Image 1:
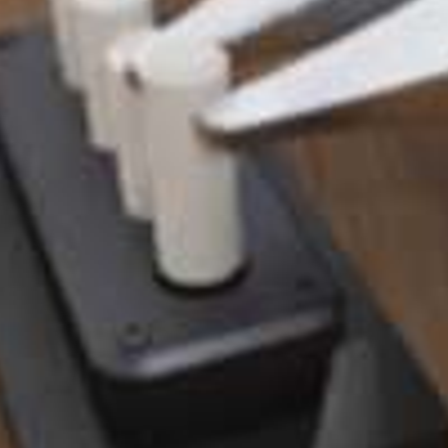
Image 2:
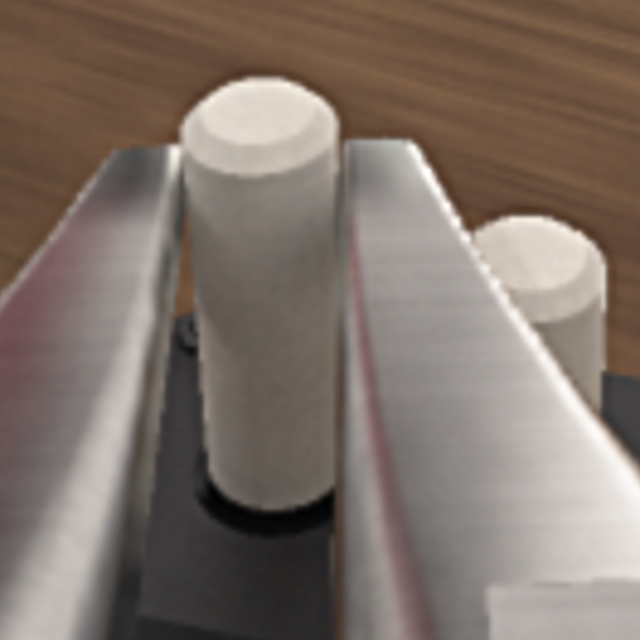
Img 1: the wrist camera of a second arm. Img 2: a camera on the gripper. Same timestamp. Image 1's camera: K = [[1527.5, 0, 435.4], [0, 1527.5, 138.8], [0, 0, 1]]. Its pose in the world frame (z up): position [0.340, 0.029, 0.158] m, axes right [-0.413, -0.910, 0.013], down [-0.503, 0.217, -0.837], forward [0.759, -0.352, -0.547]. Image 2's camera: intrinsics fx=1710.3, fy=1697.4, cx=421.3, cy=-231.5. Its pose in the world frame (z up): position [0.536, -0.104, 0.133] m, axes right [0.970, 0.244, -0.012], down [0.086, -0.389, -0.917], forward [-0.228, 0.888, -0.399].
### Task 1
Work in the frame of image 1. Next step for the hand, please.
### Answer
It's lined up and straight, so push it straight in.
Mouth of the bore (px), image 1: [201, 267]
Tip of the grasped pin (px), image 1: [201, 266]
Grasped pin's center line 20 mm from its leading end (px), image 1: [190, 142]
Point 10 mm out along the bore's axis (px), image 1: [195, 207]
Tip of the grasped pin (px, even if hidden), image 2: [279, 468]
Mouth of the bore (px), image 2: [278, 468]
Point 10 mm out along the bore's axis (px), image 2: [272, 368]
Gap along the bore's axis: 0.02 cm
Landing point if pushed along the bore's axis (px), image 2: [279, 469]
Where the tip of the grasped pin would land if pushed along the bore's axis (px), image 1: [201, 267]
